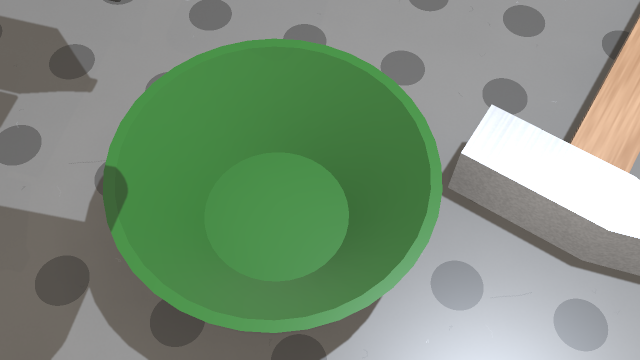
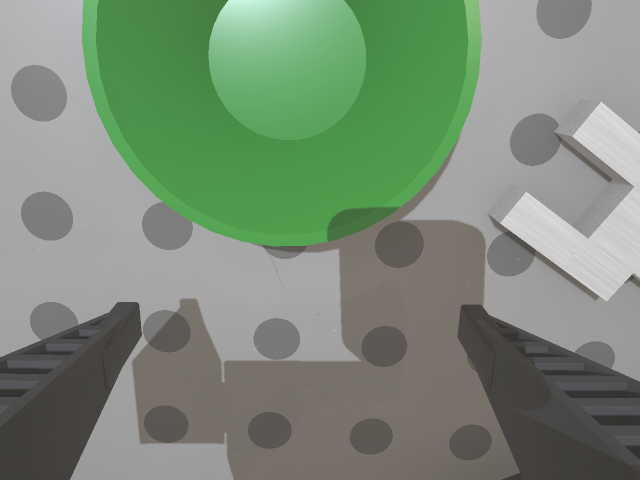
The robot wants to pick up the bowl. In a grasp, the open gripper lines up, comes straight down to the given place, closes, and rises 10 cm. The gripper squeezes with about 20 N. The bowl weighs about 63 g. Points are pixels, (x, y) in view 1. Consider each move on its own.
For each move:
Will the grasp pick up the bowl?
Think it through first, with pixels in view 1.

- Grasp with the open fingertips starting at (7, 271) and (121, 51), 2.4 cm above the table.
Way in: clear.
Between the pads: nothing. They close 1.3 cm to the side of it.
Answer: No.

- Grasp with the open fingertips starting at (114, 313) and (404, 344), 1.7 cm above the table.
Way in: clear.
The fingers overlap it by 1.7 cm from their tips.
They meet a corner or a slope.
That's too steep for friction to hold.
Answer: No.
